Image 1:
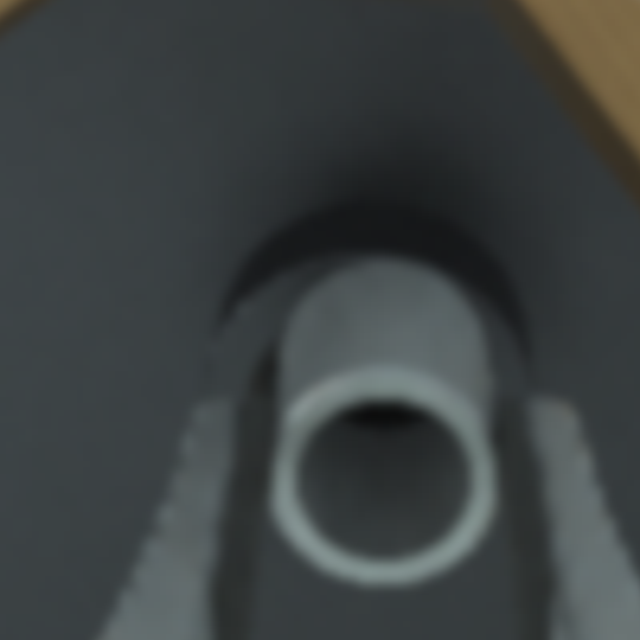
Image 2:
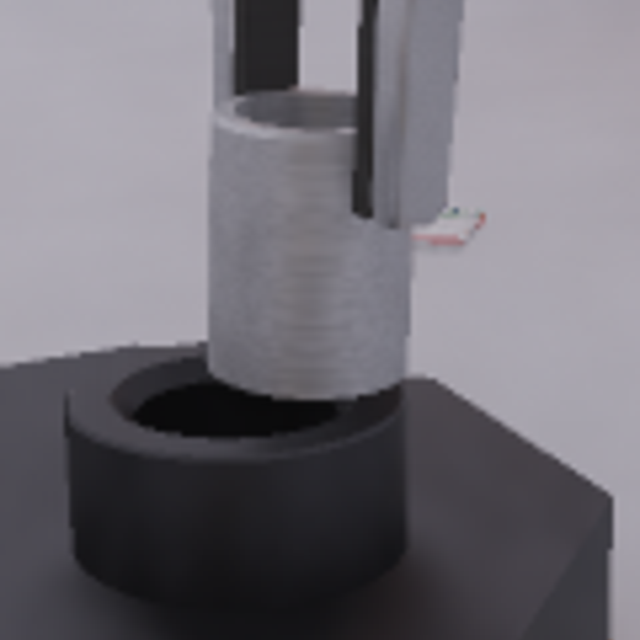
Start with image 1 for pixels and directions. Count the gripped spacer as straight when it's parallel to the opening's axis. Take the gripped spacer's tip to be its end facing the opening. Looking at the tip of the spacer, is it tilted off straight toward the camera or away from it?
Away
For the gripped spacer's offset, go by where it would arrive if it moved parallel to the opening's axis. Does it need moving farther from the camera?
Yes.
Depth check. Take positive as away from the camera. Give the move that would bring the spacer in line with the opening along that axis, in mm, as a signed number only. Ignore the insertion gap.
+6.8
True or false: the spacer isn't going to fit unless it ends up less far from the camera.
False
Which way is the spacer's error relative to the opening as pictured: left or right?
Right
